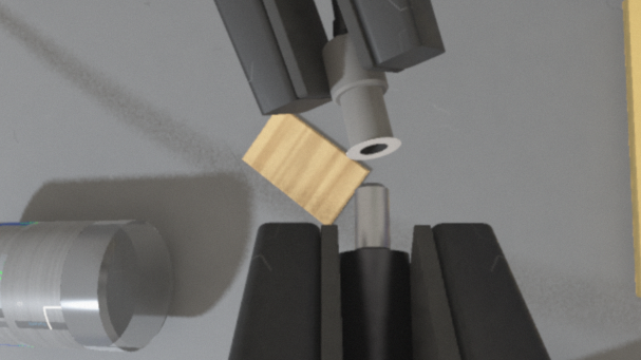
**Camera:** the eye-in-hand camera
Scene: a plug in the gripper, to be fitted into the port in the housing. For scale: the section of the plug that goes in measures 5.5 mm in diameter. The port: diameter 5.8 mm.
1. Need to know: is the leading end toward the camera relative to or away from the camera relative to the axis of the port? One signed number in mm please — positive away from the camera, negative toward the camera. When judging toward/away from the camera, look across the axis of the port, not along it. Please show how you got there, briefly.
Leading end at (371, 185), port at (373, 149)
Gap along the axis ≈ 14.8 mm
Pushed straight in, it lands at (352, 102)
Its miss has a component of 50.3 px toward the camera
Scale that way ≈ 2.01 px/mm
Offset = 50.3 / 2.01 = 25.0 mm
Answer: -25.0

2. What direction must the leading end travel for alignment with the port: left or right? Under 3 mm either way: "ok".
ok
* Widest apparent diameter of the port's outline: 29 px
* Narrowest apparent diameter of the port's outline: 10 px
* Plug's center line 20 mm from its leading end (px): (374, 314)
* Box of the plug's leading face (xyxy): [359, 182, 383, 188]
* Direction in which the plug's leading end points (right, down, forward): [0.00, -0.96, 0.27]
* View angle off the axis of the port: 71°
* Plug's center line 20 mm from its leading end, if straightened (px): (400, 311)
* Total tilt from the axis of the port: 12°
